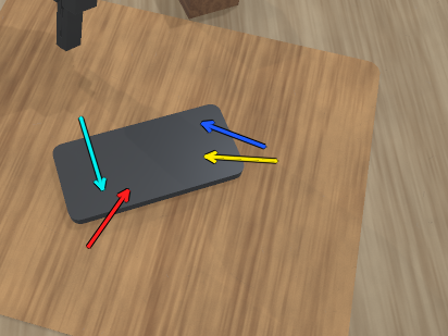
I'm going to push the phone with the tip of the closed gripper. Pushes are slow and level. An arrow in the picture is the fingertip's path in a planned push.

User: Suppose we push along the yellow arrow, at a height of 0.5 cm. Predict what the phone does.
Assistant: It slides along with almost no turn.
